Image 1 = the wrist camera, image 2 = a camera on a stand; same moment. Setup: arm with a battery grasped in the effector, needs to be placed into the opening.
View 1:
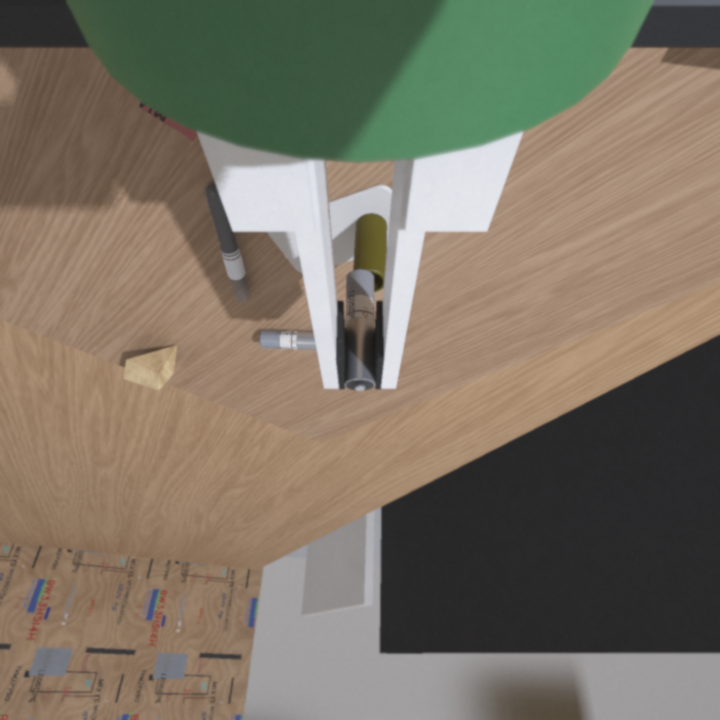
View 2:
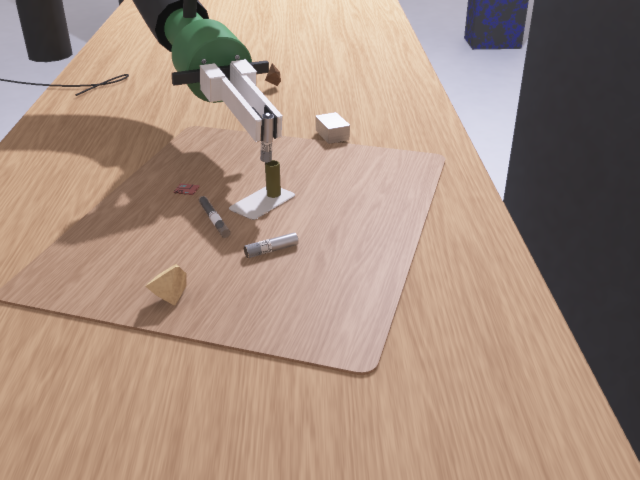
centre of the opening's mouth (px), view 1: [369, 282]
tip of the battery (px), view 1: [360, 276]
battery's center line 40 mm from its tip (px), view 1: [360, 374]
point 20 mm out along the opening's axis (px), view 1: [368, 323]
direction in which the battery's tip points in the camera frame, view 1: [0.00, -0.91, 0.42]
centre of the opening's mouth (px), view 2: [272, 163]
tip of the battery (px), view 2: [266, 159]
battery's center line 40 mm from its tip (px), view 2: [267, 119]
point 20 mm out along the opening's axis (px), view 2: [271, 142]
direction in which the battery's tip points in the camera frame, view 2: [-0.08, 0.78, 0.62]
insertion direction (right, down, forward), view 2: [0.01, 0.84, 0.54]
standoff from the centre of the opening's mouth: 2.1 mm
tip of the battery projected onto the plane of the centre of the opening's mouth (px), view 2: [266, 161]
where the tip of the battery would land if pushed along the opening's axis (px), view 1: [360, 272]

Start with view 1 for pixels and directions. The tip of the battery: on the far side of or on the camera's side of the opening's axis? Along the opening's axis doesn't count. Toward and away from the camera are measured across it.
camera's side

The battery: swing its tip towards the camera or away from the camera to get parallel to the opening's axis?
away

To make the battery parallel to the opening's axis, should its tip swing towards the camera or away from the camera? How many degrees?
away, 8°

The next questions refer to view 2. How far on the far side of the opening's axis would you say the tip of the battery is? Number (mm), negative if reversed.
3.4

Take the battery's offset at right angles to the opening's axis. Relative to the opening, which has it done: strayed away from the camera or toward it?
away

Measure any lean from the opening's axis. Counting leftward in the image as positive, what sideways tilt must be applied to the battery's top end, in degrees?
5°

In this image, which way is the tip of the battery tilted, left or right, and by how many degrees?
Left, 5 degrees
